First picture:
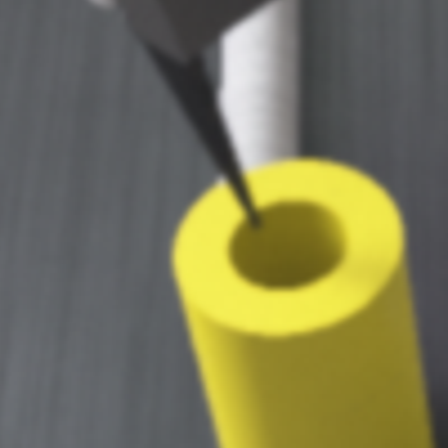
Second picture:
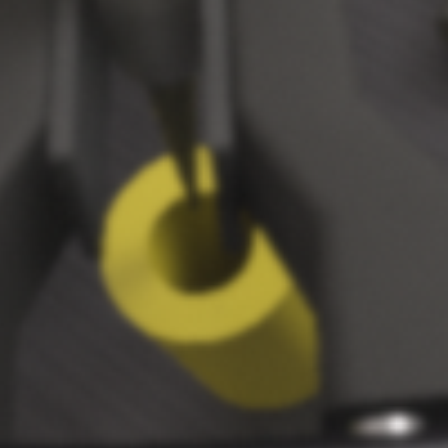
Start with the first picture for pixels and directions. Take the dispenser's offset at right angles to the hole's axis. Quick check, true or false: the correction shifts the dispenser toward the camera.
False
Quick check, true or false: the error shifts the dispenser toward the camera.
True
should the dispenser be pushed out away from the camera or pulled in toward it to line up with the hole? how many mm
pushed out away from the camera, 1.0 mm
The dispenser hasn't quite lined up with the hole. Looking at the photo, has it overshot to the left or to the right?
It has overshot to the left.
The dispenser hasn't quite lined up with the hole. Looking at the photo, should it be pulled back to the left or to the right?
It should be pulled back to the right.
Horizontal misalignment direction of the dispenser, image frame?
left
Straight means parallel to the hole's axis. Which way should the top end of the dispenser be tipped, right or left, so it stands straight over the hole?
It should be tipped right.
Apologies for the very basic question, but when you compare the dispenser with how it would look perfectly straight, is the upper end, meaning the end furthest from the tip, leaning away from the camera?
Yes
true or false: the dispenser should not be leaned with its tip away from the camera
false
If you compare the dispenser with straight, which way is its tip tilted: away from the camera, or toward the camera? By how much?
Toward the camera, 5.9 degrees
